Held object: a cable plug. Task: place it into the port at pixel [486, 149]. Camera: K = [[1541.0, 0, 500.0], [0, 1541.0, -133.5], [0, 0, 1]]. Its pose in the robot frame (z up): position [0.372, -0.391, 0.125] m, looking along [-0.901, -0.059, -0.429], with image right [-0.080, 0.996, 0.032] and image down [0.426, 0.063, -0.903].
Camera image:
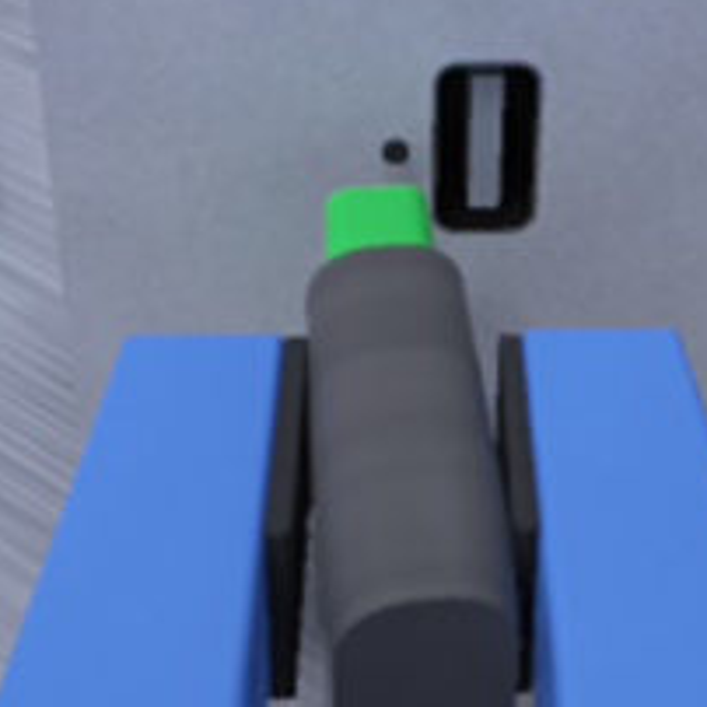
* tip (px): [376, 265]
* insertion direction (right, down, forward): [-0.06, -0.43, 0.90]
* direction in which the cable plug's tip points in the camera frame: [-0.14, -0.43, 0.89]
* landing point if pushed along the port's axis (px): [377, 228]
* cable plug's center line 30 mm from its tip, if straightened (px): [367, 648]
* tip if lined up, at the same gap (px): [488, 184]

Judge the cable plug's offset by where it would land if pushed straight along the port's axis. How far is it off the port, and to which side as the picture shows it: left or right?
7.9 mm to the left

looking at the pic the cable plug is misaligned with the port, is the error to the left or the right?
to the left

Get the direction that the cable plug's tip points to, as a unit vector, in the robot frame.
[-0.97, -0.22, 0.00]

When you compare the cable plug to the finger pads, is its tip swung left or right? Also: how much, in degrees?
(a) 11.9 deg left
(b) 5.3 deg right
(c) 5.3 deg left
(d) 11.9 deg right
c

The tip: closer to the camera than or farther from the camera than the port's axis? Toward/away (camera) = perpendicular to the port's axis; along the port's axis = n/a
farther

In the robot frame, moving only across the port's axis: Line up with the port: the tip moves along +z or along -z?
+z

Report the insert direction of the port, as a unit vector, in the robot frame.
[-0.99, -0.14, 0.00]

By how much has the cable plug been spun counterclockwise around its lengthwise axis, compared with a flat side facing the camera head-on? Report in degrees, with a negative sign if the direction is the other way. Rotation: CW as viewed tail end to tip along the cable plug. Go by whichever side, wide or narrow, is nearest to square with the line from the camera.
-4.7

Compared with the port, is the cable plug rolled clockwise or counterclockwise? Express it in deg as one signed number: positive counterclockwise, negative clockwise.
0.0

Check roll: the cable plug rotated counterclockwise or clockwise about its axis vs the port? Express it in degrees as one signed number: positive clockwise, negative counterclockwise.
0.0

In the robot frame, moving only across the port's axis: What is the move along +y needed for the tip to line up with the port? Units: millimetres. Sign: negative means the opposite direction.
+7.6
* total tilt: 5.0 deg
